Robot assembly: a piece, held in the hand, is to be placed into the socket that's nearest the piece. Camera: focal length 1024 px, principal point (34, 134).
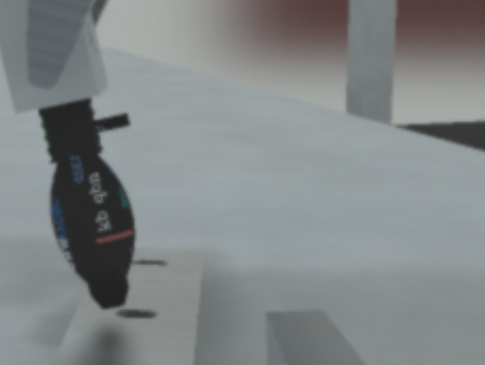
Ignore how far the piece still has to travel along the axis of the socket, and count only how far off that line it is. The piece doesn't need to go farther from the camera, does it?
Yes, it does.
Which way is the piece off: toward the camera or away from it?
Toward the camera, 3.3 mm.
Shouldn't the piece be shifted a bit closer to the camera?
No
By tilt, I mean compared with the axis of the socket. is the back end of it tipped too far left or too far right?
left
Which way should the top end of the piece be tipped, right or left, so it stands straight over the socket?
It should be tipped right.
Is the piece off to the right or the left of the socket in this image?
The left
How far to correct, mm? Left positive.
-5.9 mm
